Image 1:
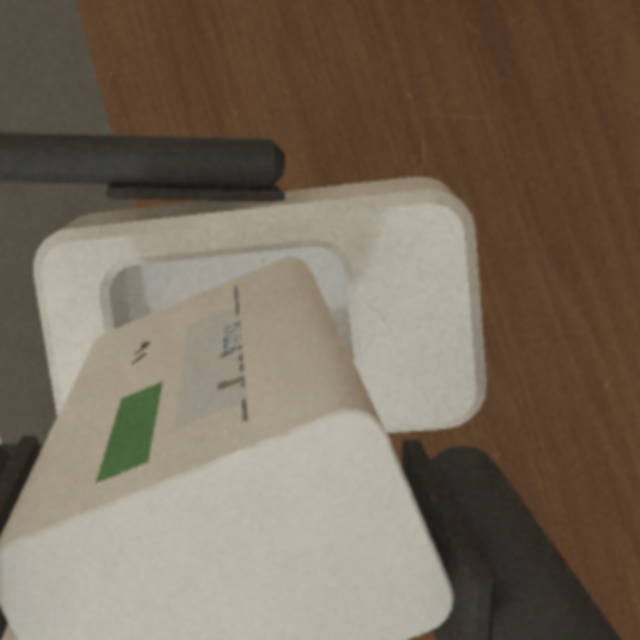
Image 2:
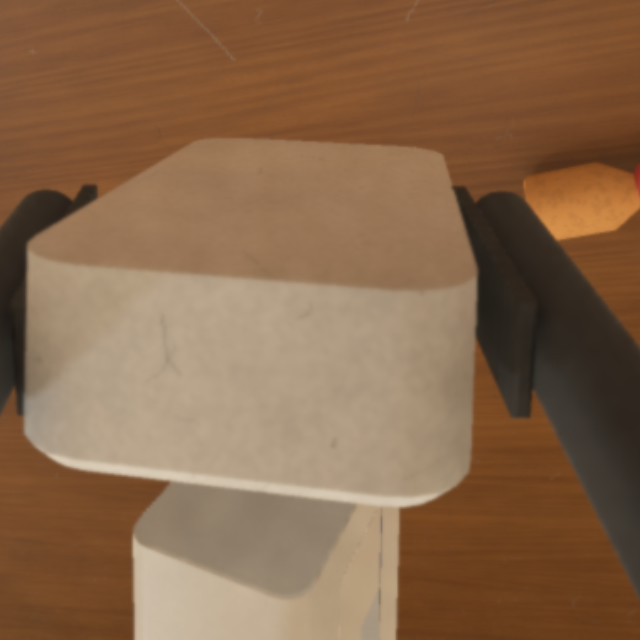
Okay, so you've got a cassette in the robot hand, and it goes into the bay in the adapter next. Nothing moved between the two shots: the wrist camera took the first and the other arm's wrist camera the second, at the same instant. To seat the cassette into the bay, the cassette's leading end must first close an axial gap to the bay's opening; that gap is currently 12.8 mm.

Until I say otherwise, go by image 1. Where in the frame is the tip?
[219, 358]
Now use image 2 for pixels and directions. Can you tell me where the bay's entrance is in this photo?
[285, 344]
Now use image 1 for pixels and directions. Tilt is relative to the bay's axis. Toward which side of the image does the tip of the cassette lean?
Left
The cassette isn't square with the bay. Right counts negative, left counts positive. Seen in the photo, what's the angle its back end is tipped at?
-5°
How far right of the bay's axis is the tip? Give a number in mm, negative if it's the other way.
-0.1
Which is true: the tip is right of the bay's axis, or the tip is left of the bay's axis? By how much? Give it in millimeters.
0.1 mm left
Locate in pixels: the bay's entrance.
[229, 330]
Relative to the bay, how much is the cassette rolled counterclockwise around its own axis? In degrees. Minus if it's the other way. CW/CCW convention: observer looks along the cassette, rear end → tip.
16
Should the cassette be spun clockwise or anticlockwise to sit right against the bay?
clockwise
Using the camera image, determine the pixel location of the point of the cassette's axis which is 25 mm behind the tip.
[219, 425]
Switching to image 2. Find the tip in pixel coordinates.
[281, 465]
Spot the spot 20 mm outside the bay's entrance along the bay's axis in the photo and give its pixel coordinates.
[280, 532]
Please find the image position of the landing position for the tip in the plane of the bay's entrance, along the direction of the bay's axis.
[284, 345]
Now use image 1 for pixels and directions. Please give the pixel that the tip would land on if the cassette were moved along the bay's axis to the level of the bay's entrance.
[228, 331]
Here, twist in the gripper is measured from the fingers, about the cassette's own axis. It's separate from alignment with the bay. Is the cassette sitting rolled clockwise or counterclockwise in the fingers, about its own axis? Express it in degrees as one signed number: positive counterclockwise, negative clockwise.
24
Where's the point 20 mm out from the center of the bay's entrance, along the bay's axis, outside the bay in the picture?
[214, 374]
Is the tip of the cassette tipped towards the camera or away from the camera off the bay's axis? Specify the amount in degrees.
3° away
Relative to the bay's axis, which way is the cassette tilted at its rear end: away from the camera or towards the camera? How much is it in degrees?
3° towards
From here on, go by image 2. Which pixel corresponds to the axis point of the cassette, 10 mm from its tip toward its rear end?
[280, 552]
